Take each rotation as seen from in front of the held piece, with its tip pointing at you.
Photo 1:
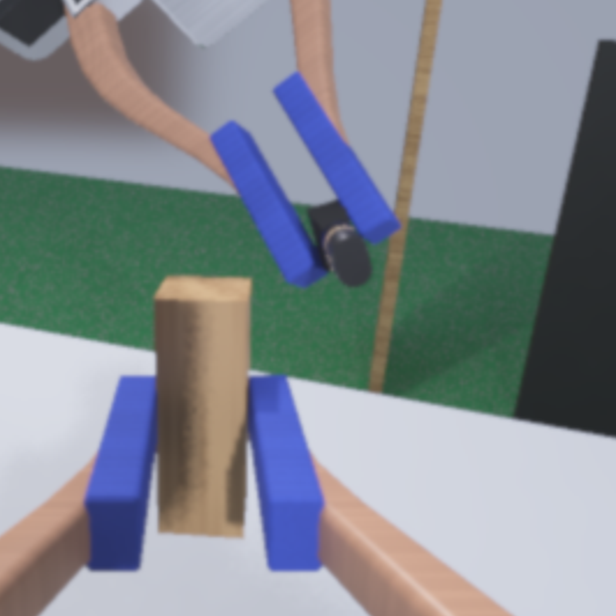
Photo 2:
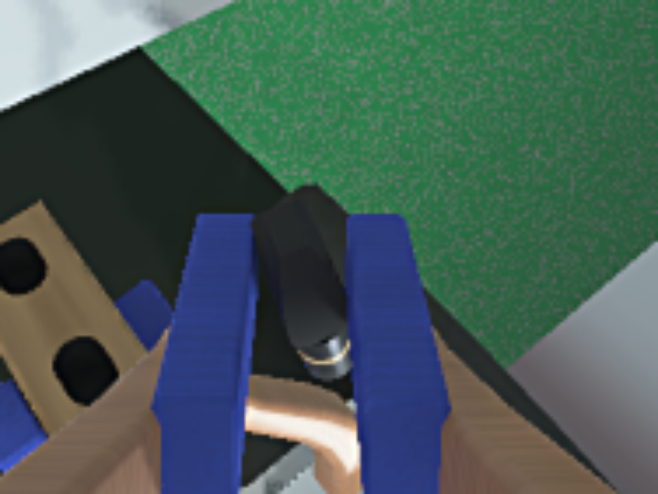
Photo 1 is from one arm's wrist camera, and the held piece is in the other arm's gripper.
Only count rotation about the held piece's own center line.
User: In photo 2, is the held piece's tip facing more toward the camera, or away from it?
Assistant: Away
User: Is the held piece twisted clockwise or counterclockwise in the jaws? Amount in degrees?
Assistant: 20° clockwise
